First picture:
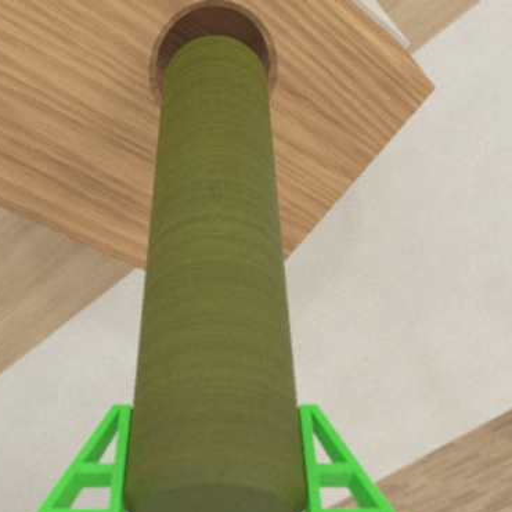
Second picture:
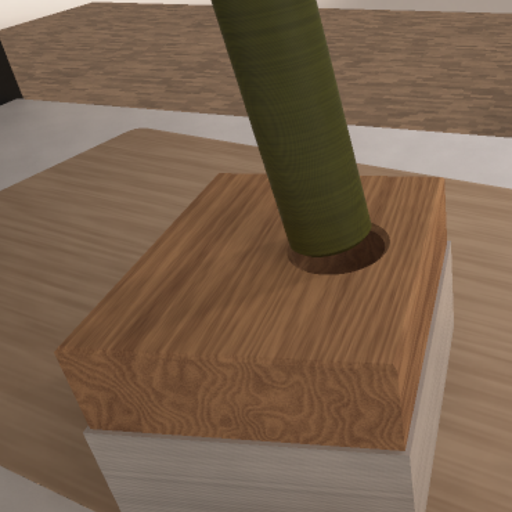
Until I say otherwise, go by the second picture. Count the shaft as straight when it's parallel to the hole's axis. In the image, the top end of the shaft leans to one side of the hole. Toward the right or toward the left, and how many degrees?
Toward the left, 6°

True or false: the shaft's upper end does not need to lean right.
false

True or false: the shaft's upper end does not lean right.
true

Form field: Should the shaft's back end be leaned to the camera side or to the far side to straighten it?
The back end should be leaned 5° to the camera side.

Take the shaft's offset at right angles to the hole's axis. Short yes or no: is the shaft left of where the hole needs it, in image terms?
Yes

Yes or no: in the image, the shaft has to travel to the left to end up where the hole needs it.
No
